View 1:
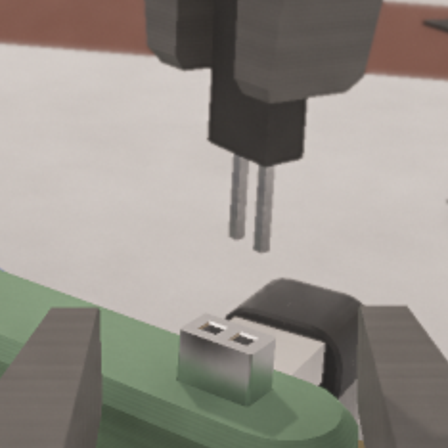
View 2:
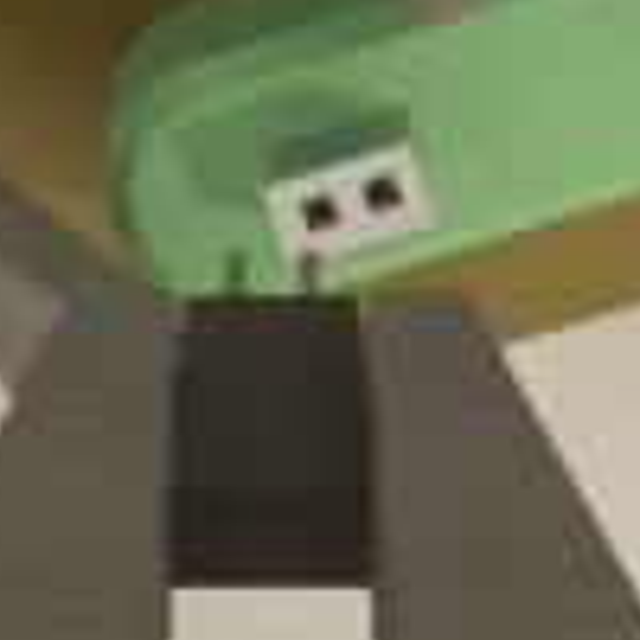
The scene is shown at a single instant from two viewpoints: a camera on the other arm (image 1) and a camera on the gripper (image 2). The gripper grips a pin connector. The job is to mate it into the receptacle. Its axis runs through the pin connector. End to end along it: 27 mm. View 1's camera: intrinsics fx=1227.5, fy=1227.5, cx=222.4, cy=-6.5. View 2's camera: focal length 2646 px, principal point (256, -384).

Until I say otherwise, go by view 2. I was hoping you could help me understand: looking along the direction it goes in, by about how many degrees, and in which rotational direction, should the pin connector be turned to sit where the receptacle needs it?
18° counterclockwise
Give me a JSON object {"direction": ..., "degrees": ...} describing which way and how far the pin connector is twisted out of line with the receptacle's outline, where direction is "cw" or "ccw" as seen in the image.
{"direction": "cw", "degrees": 18}
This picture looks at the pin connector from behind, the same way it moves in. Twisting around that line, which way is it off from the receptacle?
Clockwise.
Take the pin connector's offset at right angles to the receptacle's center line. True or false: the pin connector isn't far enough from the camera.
True
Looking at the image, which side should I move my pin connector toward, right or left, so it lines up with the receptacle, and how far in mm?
Right, 4 mm
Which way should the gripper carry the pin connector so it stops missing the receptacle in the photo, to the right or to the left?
It should carry it to the right.
